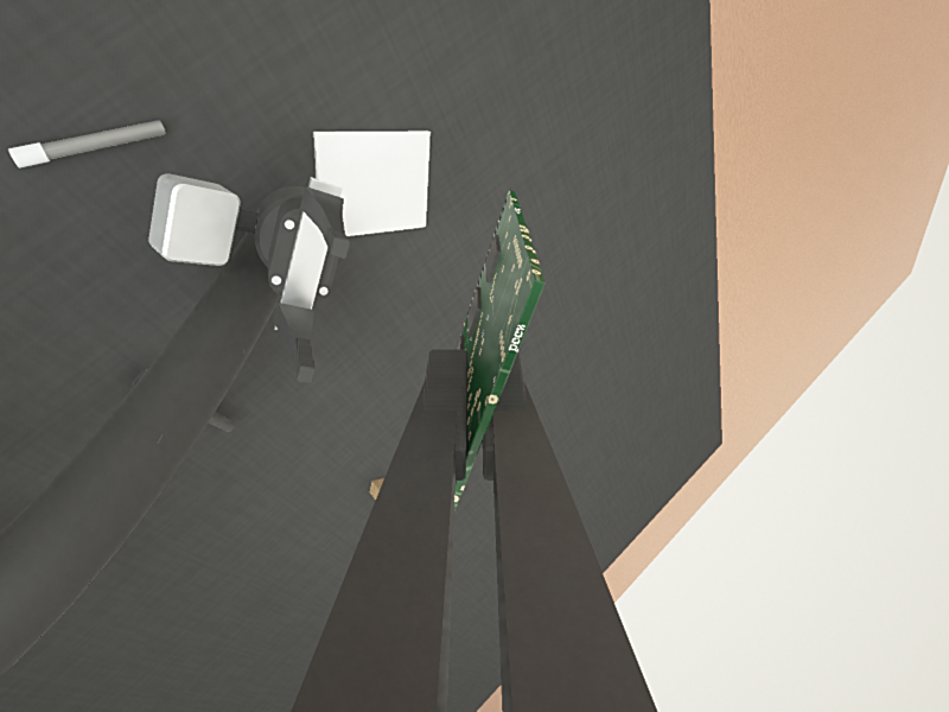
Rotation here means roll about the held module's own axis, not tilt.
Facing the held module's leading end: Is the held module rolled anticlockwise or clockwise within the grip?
Anticlockwise
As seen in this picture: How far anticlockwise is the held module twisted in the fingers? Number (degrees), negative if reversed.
-17
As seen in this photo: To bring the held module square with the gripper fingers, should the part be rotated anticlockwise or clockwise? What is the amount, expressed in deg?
Anticlockwise, 17°
